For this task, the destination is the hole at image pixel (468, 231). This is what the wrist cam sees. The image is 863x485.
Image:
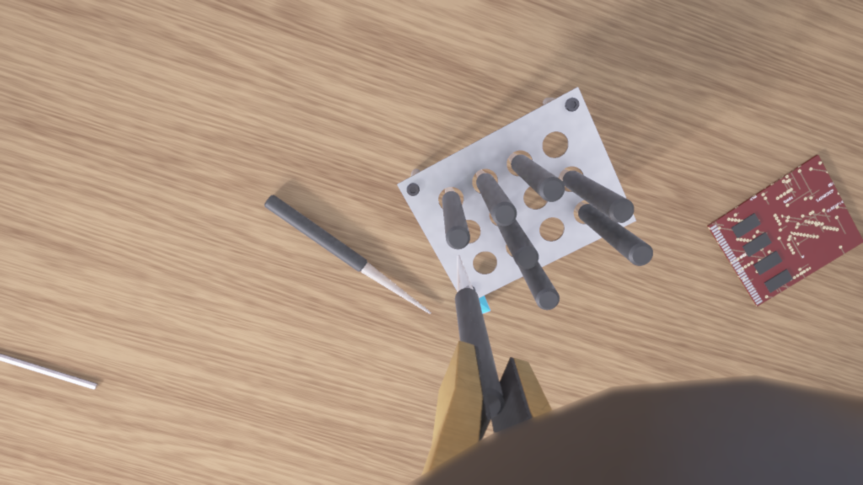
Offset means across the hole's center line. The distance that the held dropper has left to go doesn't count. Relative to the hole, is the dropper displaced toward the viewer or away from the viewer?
Away from the viewer
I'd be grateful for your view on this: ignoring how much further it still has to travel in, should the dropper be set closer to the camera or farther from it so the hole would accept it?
closer
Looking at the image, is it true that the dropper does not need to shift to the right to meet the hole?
No
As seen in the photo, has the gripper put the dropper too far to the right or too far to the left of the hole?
It has put it too far to the left.
